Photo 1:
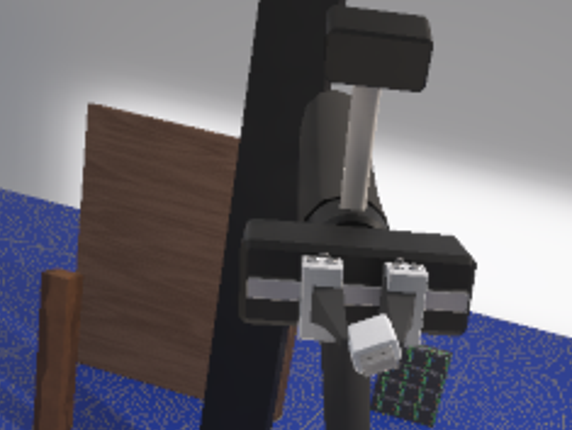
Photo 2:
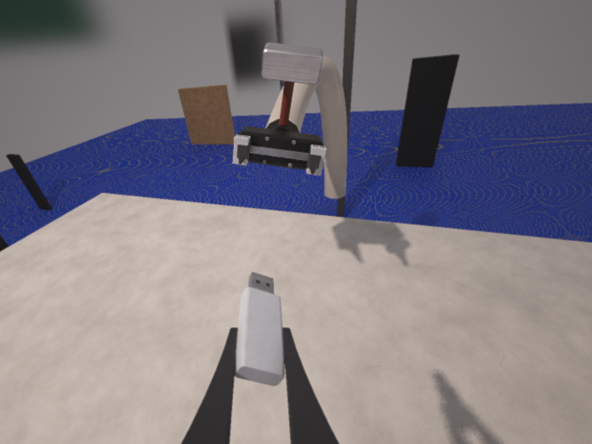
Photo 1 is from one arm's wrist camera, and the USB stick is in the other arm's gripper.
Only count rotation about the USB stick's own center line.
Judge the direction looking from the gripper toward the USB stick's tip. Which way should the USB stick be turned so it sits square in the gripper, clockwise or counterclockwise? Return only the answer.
Counterclockwise
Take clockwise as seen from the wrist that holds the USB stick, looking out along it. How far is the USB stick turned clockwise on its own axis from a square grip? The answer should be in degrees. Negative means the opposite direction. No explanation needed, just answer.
22.7
